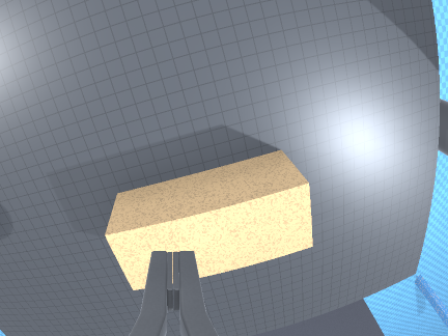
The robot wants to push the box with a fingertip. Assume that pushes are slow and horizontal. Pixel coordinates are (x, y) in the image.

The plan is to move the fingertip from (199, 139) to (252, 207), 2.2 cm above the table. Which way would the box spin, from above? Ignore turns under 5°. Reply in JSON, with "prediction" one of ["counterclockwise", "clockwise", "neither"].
{"prediction": "clockwise"}
